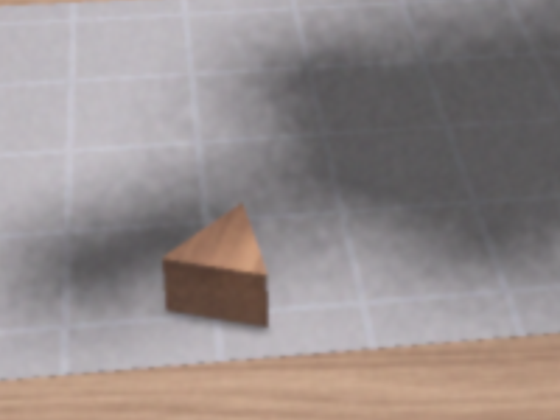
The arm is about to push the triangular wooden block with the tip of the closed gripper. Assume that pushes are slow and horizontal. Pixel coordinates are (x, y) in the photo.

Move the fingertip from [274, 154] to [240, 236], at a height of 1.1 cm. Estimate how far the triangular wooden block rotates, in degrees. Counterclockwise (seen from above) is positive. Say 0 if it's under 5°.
0
